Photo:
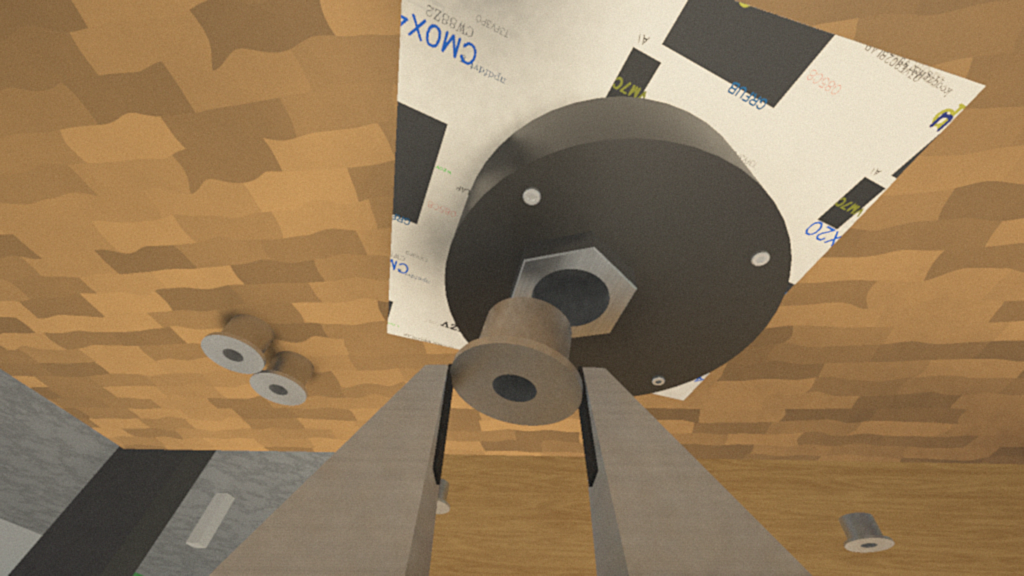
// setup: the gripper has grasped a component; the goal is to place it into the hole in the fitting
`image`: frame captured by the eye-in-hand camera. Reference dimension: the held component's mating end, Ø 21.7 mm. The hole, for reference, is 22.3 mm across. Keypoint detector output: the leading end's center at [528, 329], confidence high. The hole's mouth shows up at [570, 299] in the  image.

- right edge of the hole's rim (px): [609, 300]
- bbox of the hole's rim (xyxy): [531, 268, 609, 326]
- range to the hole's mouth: 11.7 cm
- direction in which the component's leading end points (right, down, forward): [0.19, -0.66, 0.72]
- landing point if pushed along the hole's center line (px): [532, 286]

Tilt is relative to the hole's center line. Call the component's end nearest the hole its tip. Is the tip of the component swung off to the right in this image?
Yes.

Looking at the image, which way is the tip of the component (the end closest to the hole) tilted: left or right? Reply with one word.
right

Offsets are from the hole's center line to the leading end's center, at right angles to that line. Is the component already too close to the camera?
Yes

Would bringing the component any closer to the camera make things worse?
Yes

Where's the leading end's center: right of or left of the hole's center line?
left
